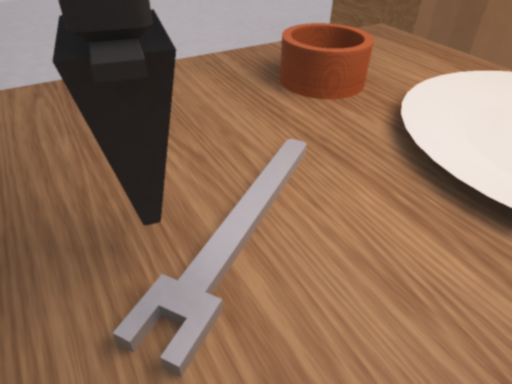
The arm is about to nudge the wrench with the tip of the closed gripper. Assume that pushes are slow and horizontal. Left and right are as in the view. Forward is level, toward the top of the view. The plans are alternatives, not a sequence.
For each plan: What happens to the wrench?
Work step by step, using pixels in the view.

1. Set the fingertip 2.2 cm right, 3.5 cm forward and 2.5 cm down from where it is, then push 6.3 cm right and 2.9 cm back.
Center of mass: (237, 229)
Path: (202, 212) to (303, 247)
Looking along the push, its line passes 0.5 cm left of the center of mass.
Pushing on the left turns it clockwise.
Answer: It slides, and turns clockwise by about 30° (seen from above).

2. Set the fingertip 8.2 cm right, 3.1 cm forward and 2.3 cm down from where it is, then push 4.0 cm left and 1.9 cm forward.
Center of mass: (237, 229)
Path: (296, 215) to (234, 195)
Looking along the push, its line passes 2.7 cm right of the center of mass.
Pushing on the right turns it counterclockwise.
Answer: It slides, and turns counterclockwise by about 20° (seen from above).

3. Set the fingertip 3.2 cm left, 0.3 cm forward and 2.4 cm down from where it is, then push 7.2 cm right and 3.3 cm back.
Center of mass: (237, 229)
Path: (103, 247) to (224, 298)
Looking along the push, its line passes 4.8 cm right of the center of mass.
Pushing on the right turns it counterclockwise.
Answer: It slides, and turns counterclockwise by about 15° (seen from above).
